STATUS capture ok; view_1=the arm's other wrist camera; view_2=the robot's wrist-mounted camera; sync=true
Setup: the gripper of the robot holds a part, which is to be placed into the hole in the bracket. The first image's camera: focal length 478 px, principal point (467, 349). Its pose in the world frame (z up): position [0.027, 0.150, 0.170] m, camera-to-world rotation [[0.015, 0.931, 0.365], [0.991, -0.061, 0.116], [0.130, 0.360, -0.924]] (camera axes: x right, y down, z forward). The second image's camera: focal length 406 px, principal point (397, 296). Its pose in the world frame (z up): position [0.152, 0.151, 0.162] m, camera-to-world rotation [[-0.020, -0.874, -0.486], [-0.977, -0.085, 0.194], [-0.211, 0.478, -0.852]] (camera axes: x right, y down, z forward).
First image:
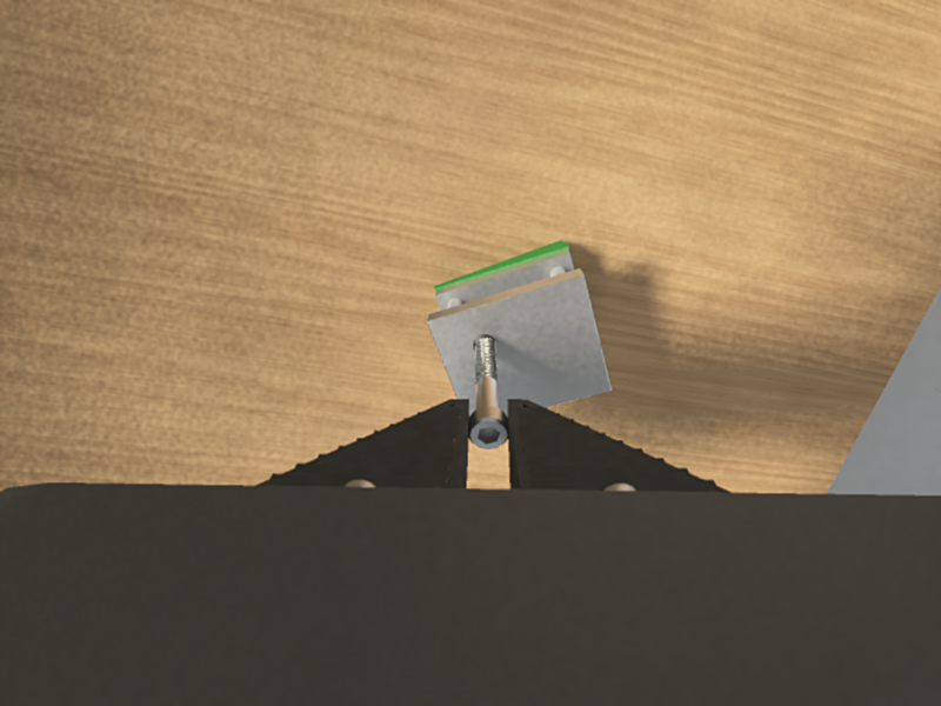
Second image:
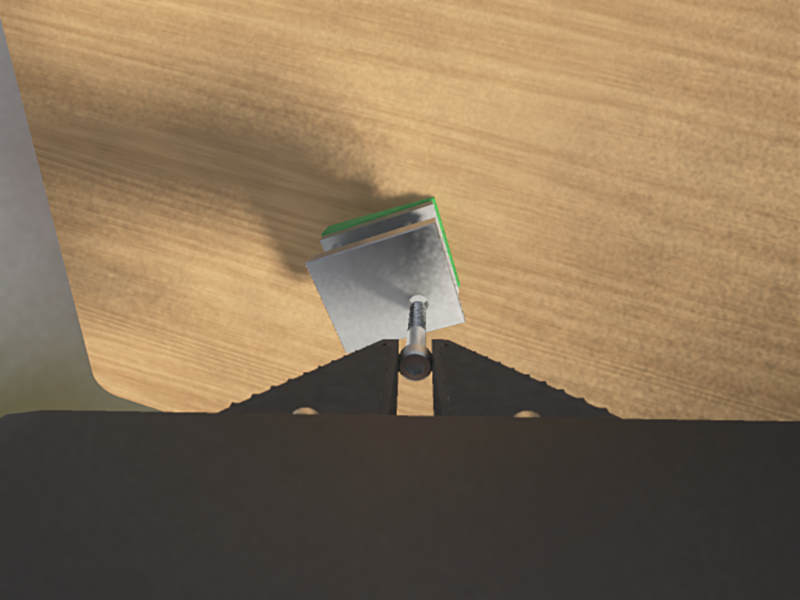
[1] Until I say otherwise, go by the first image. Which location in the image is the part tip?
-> (485, 345)
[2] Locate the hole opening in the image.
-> (485, 345)
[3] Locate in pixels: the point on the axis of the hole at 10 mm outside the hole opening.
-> (484, 359)
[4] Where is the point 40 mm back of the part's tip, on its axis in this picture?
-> (488, 433)
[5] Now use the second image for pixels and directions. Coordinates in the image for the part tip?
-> (417, 308)
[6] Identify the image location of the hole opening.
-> (418, 304)
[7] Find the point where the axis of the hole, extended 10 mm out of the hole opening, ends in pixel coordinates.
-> (418, 317)
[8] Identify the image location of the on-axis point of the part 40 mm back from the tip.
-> (415, 365)
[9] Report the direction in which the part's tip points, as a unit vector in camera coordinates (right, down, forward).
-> [0.07, -0.35, 0.93]
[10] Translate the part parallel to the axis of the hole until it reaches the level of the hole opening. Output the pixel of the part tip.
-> (417, 305)
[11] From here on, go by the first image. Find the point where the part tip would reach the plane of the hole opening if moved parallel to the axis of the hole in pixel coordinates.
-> (485, 343)
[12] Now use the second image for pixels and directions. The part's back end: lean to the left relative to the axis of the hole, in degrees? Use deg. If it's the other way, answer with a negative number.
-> 1
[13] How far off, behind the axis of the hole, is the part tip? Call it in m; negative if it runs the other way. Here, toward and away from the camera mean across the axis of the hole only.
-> 0.001
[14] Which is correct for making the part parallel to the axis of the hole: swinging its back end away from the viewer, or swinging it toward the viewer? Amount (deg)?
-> away, 5°
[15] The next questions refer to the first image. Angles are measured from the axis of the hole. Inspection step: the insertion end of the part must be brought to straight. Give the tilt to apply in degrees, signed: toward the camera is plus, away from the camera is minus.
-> -5°
